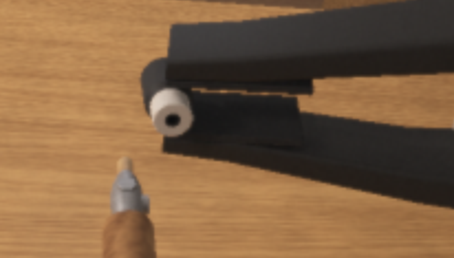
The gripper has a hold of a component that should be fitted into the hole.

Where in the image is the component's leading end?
(125, 161)
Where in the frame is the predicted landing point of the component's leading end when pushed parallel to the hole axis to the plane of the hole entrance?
(121, 129)
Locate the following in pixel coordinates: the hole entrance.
(172, 120)
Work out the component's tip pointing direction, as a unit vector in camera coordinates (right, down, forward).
[-0.02, -0.61, 0.79]
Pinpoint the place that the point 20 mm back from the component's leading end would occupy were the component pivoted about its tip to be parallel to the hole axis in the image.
(130, 213)
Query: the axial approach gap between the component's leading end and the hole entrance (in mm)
14.6 mm
